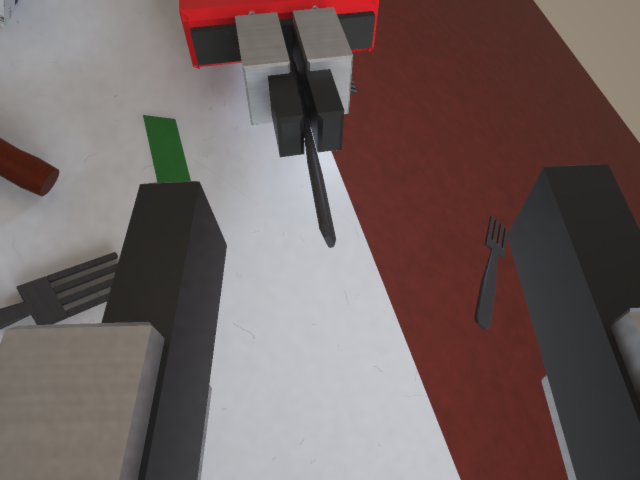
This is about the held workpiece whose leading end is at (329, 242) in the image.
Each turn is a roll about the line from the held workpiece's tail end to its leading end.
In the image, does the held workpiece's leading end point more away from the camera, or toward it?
Toward
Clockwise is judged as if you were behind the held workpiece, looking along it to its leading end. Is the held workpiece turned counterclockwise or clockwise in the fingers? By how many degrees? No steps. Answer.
Clockwise, 17°
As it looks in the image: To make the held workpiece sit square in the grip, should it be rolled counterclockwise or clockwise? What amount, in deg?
Clockwise, 17°
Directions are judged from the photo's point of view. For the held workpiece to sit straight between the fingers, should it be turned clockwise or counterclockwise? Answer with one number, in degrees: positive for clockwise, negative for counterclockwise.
17
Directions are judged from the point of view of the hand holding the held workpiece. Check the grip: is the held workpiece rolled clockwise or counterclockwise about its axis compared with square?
Clockwise
